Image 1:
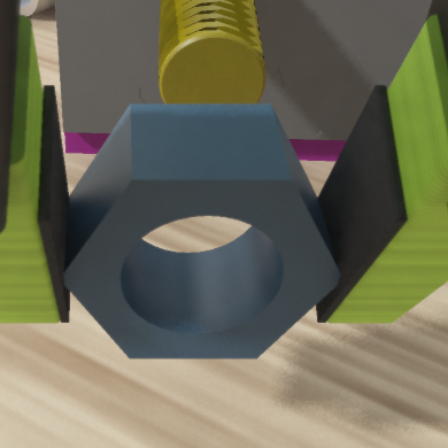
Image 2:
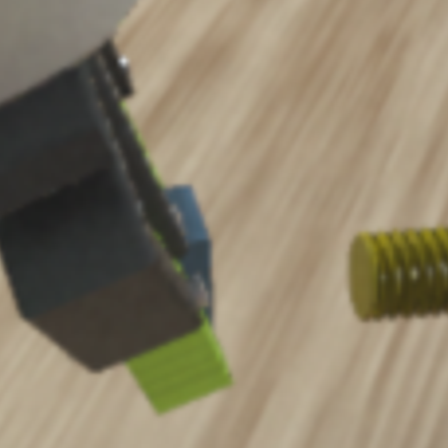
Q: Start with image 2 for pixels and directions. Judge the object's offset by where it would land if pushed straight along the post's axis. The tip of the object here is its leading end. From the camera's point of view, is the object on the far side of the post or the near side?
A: The far side

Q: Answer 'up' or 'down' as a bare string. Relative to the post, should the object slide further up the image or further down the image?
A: down

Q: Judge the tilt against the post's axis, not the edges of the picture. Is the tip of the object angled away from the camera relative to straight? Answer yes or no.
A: yes

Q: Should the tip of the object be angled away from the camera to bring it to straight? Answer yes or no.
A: no

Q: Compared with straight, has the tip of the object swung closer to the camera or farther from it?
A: farther
